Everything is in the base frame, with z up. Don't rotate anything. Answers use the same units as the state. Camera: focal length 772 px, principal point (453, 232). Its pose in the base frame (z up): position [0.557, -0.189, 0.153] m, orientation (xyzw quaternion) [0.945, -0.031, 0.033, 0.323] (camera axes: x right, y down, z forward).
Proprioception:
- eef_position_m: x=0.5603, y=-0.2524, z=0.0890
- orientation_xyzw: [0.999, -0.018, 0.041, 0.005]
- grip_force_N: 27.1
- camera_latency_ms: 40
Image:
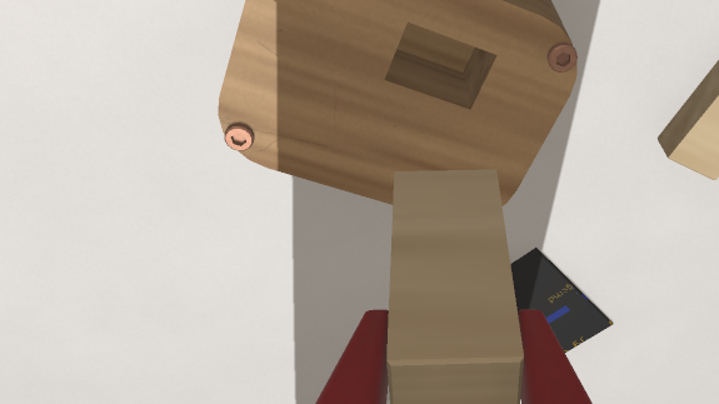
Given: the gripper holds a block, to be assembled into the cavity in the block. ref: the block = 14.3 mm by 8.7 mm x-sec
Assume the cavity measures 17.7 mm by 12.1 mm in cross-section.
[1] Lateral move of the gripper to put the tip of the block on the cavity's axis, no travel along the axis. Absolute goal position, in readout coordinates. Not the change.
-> x=0.5624, y=-0.2525, z=0.0890
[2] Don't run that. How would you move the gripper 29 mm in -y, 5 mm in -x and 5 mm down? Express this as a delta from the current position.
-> x=-0.0050, y=-0.0290, z=-0.0050
